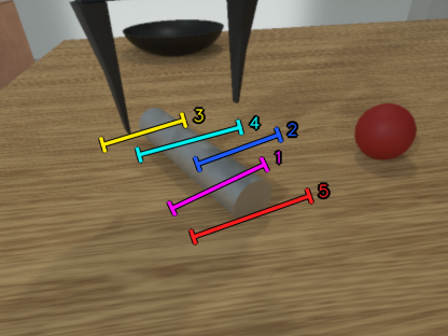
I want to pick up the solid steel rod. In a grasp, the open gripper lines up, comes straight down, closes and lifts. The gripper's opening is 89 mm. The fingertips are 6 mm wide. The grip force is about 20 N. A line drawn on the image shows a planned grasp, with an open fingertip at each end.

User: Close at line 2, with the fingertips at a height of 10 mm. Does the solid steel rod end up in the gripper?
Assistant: No.
